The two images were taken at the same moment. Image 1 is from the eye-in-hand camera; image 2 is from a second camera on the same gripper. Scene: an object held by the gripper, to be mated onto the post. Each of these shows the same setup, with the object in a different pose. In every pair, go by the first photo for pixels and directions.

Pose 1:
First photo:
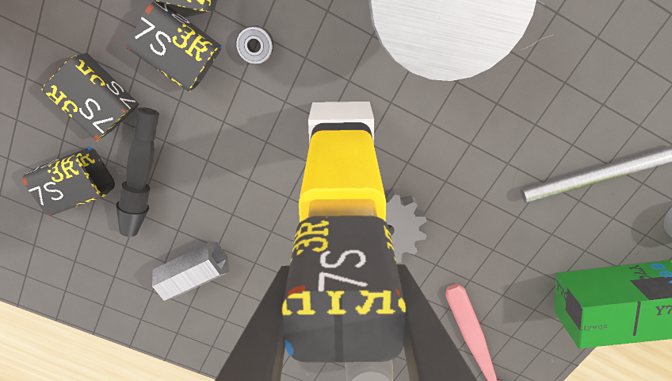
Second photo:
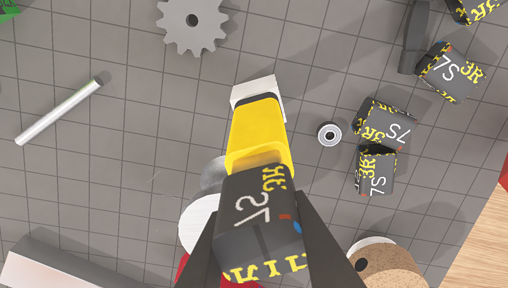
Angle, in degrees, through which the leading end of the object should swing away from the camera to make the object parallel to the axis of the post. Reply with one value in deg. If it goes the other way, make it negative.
0
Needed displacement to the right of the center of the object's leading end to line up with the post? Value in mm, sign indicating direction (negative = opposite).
0.0
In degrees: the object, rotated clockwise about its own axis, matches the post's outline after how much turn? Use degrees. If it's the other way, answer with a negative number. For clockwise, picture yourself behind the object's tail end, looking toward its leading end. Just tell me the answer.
0
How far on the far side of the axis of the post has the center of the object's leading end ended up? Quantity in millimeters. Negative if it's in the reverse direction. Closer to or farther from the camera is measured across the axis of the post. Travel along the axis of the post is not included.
0.0
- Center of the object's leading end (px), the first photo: (342, 246)

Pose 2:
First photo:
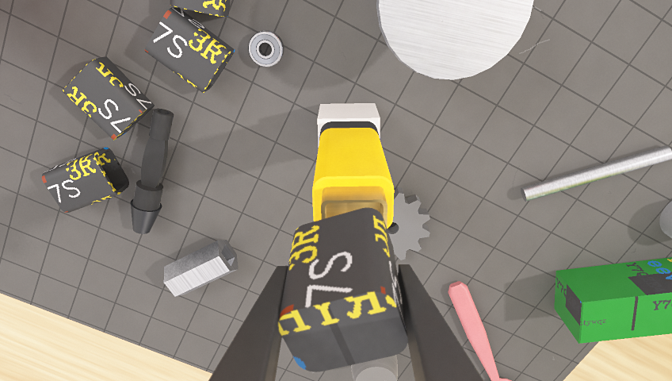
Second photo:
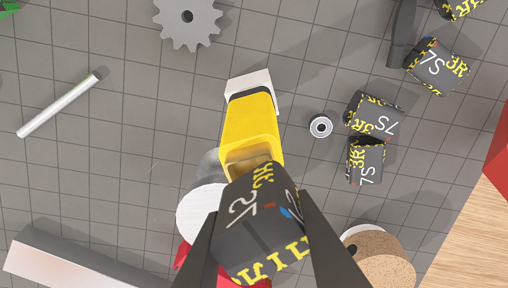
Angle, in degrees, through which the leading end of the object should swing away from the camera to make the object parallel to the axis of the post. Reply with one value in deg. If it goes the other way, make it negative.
6
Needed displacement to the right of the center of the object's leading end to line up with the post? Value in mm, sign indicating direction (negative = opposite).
3.1
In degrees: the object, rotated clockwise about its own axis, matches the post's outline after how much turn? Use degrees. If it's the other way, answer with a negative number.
18
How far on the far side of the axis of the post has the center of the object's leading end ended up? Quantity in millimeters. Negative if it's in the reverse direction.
-0.6
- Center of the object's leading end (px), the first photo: (343, 243)

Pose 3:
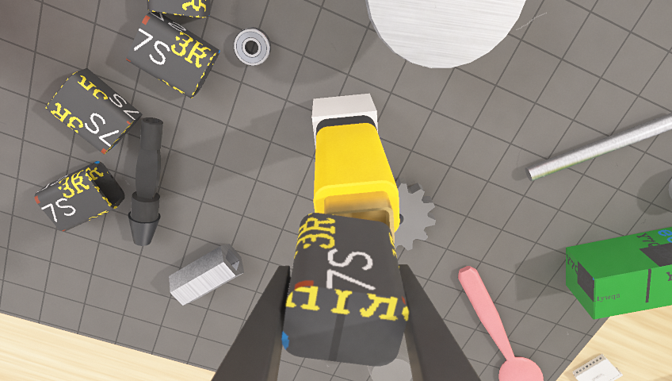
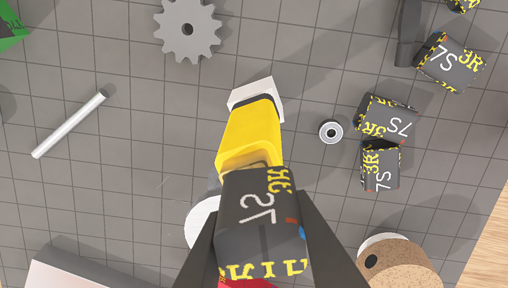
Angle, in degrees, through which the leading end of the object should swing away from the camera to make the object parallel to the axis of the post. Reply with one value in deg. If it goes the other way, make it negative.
-1
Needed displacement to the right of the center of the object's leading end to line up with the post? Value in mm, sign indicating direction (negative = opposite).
4.9
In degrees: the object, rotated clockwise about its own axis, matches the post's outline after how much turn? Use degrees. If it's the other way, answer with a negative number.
-14
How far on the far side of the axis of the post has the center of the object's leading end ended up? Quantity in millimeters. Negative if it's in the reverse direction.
-0.6
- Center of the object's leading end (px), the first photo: (343, 246)

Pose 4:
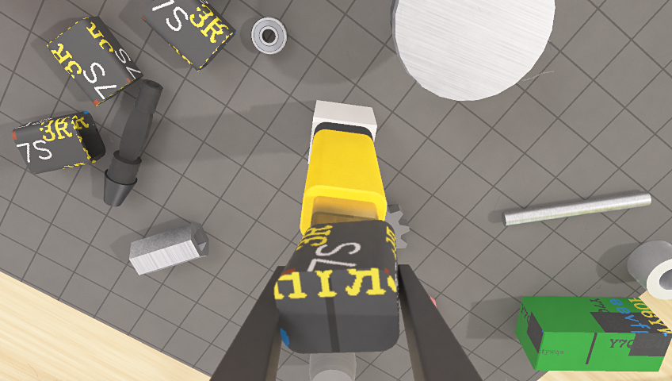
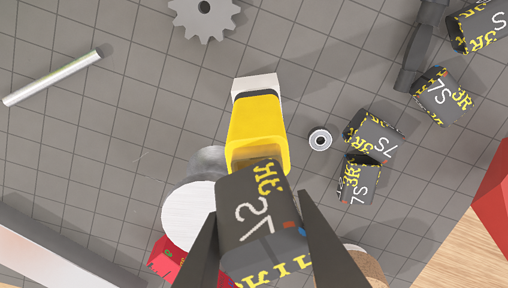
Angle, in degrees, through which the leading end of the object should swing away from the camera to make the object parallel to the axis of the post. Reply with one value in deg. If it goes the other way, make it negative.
-10
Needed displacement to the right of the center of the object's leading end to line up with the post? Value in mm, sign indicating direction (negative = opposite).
-1.9
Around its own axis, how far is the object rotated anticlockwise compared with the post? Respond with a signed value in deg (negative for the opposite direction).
15
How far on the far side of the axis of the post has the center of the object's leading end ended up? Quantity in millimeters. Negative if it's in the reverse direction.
0.4
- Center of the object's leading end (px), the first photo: (350, 253)

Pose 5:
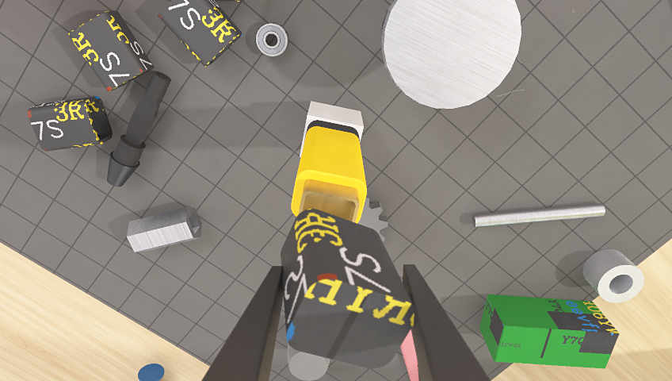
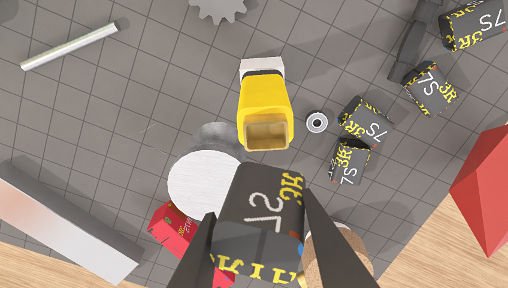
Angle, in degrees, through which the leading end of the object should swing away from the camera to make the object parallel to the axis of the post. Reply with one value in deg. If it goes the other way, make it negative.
0
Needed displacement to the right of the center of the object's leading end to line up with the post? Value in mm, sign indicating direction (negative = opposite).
-1.1
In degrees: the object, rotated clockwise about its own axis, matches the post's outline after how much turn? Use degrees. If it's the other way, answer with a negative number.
-13
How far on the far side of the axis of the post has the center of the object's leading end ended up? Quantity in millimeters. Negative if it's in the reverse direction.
-5.2
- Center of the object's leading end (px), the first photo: (330, 247)

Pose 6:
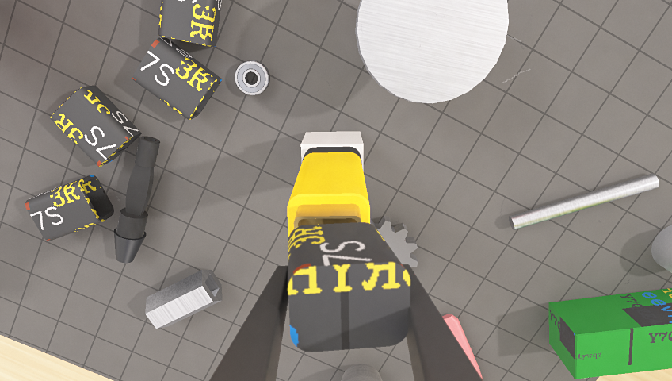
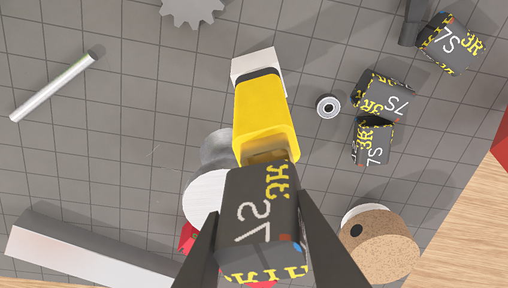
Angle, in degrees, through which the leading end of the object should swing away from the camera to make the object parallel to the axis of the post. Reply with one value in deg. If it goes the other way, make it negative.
-7
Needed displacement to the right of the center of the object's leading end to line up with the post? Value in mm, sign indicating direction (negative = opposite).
-2.0
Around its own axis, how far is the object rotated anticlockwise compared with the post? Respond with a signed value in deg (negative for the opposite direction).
0
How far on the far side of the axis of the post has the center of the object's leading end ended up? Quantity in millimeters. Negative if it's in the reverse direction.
0.8
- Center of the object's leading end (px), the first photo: (334, 256)
